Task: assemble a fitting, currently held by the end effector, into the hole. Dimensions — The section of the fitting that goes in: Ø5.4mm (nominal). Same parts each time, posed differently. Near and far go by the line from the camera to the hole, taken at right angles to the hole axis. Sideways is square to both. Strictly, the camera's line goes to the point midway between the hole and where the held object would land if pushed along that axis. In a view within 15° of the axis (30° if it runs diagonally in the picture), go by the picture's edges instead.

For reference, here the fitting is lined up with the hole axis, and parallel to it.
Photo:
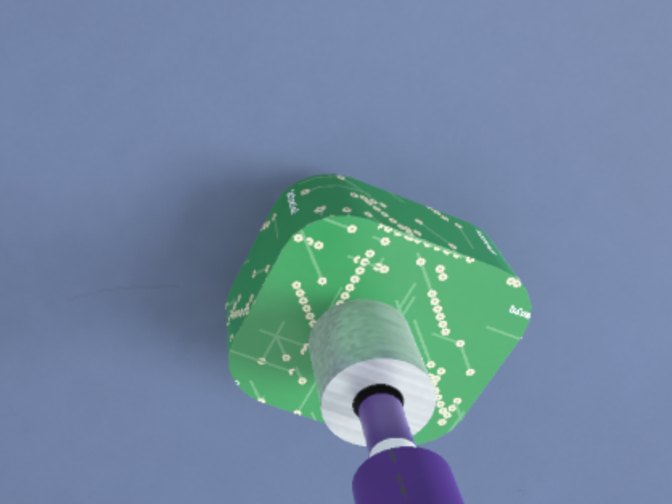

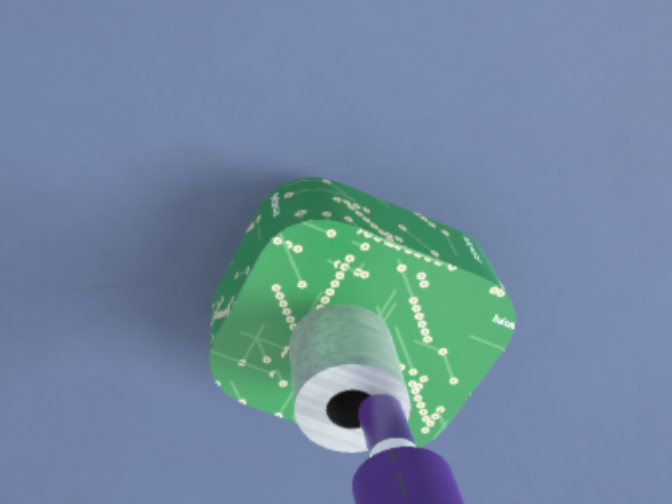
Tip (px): [380, 410]
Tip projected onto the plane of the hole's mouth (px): [379, 408]

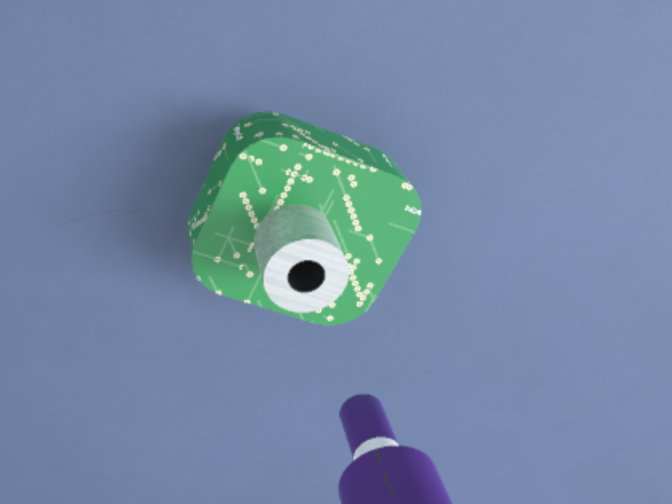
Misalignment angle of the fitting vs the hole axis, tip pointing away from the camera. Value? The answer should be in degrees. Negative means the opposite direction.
0
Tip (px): [360, 410]
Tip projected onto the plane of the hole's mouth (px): [308, 270]

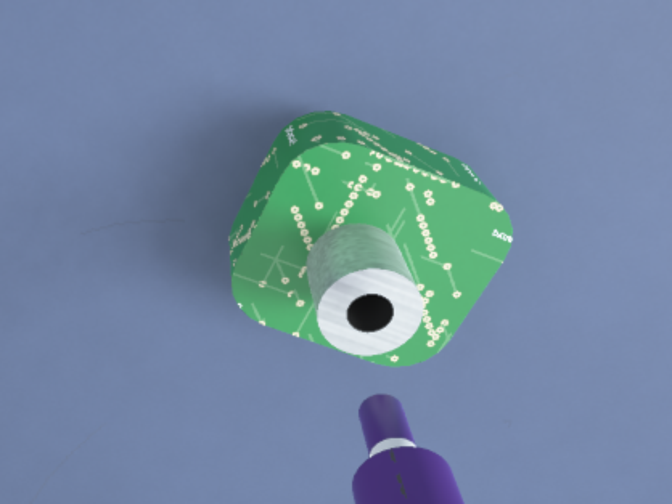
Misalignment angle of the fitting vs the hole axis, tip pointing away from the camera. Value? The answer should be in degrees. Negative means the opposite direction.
0
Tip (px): [380, 410]
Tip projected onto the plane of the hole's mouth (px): [361, 347]

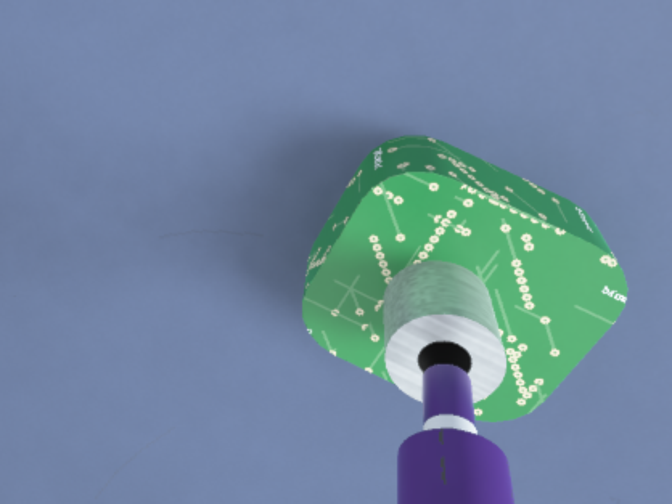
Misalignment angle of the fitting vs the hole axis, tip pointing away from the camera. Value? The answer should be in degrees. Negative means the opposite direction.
-8
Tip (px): [446, 379]
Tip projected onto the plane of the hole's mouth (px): [442, 353]

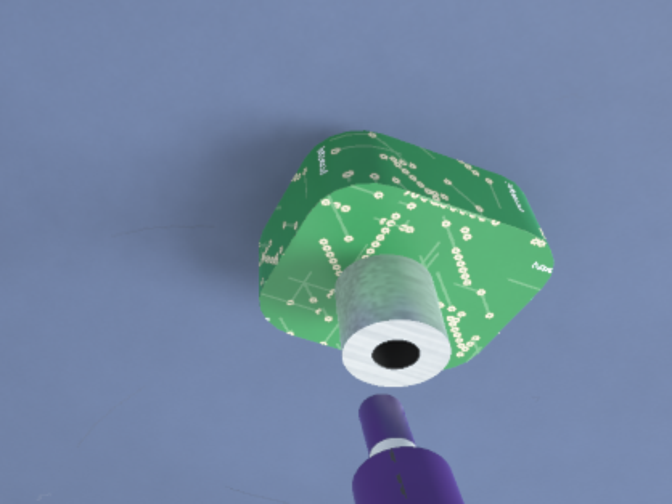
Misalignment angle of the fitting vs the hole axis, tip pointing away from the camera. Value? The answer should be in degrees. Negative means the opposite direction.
11
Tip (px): [380, 410]
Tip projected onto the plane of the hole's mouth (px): [370, 348]

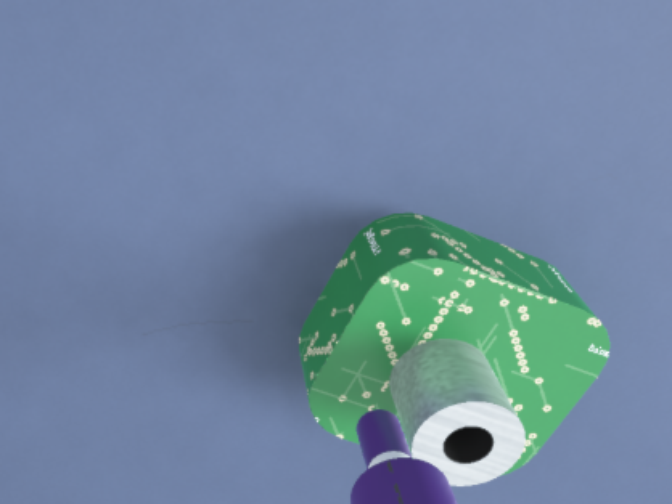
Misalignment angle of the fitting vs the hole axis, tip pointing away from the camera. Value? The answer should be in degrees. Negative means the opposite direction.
3
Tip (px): [377, 426]
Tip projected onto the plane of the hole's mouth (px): [377, 424]

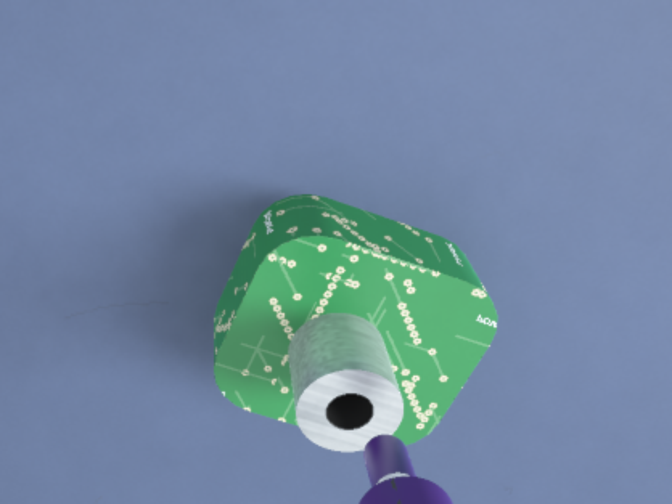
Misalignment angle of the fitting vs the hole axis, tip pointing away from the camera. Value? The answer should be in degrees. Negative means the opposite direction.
9
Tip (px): [384, 452]
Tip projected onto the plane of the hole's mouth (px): [375, 417]
